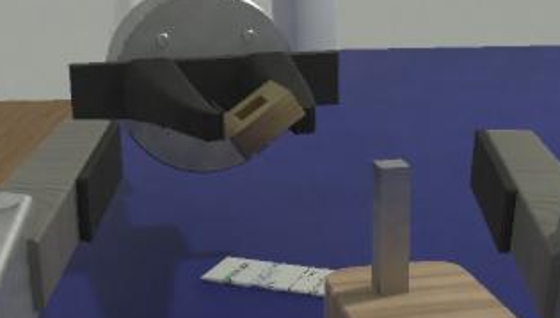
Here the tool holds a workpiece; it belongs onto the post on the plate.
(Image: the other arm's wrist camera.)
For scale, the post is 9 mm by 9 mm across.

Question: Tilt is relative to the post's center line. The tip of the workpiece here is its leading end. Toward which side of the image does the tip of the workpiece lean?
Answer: Right
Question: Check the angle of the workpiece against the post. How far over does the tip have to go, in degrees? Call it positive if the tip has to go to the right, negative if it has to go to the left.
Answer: -32°
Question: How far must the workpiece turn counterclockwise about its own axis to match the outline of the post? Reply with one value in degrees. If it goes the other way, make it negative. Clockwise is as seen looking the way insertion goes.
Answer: -6
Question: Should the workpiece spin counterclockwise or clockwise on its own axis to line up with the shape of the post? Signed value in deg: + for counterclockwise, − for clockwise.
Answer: -6
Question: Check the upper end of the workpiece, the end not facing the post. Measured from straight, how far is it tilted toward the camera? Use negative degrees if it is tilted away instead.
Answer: 13°
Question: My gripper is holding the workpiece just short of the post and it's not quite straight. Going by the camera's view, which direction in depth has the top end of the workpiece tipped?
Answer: Toward the camera
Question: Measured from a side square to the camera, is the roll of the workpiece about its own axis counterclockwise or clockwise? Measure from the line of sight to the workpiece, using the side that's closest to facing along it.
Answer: Counterclockwise
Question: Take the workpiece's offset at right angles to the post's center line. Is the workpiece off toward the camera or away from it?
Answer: away
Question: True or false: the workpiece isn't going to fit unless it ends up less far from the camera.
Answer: True
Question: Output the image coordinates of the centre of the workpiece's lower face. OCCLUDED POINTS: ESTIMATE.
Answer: [266, 129]
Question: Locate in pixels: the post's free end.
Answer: [391, 163]
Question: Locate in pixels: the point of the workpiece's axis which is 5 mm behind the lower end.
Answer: [257, 117]
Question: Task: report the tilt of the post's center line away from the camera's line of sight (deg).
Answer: 76°
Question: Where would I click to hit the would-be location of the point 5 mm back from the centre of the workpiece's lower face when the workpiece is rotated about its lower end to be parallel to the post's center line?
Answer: [266, 113]
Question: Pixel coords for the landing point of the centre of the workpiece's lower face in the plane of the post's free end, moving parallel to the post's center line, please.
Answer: [267, 156]
